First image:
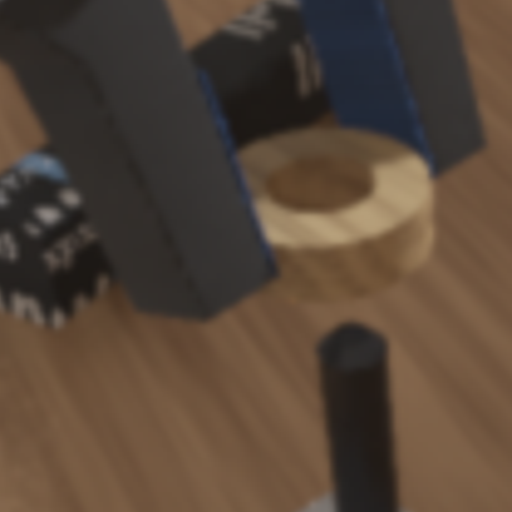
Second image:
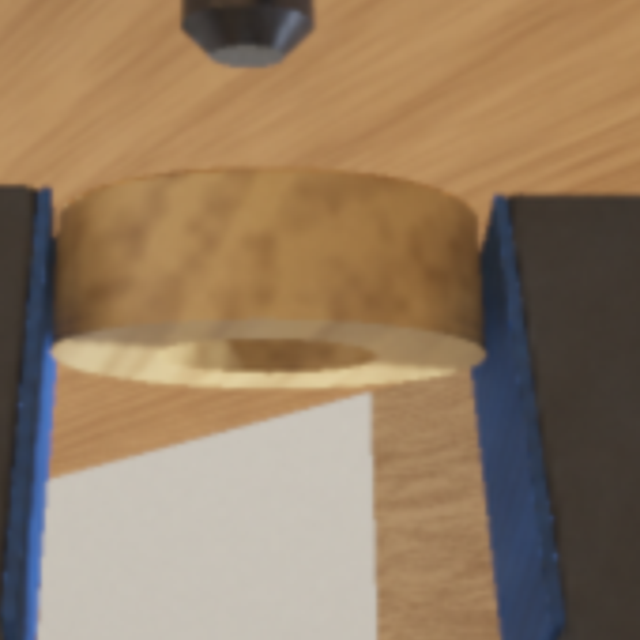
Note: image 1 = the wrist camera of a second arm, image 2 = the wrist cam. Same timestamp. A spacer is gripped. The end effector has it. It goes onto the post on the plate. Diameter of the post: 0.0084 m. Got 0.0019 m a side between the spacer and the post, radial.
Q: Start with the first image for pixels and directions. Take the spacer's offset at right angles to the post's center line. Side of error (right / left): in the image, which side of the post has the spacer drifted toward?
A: Left

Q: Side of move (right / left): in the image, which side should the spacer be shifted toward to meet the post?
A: Right

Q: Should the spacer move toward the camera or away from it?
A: toward

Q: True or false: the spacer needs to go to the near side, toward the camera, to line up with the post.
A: True
